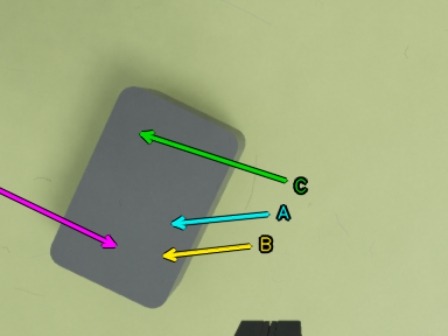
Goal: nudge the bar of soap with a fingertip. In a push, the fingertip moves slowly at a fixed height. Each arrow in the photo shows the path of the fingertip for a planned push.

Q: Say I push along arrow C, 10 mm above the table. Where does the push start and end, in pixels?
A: From (285, 180) to (142, 134)

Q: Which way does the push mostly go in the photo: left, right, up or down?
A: left

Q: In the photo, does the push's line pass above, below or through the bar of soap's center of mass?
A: Above it

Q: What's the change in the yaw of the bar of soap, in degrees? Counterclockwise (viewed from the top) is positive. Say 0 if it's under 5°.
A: 49
